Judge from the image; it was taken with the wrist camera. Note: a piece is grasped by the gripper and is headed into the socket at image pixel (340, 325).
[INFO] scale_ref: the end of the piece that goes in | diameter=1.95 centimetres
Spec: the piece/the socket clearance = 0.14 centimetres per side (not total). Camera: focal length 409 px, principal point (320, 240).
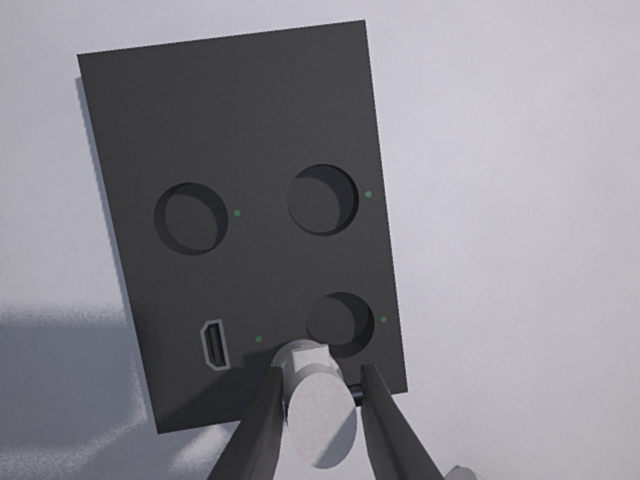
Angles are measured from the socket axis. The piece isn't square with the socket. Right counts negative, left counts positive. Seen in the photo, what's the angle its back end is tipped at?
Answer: -7°
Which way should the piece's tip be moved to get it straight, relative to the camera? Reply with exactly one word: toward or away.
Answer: toward
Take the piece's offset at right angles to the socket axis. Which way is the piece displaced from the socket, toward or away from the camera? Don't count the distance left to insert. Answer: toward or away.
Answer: away
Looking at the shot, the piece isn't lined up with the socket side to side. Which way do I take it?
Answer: Right
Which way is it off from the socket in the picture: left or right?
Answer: Left
